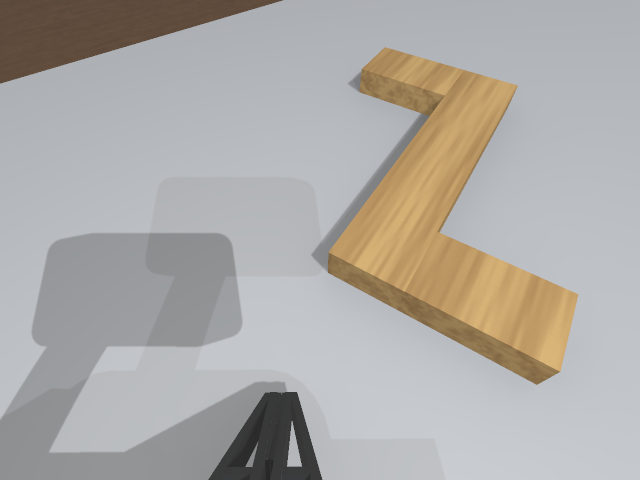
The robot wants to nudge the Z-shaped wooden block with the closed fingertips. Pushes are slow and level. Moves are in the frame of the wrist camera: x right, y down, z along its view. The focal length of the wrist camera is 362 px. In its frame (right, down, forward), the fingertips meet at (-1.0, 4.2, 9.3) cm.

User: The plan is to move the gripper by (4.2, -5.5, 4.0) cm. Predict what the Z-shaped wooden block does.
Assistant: It slides along with almost no turn.

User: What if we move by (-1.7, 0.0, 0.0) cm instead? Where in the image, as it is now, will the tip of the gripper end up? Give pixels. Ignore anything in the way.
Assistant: (214, 401)
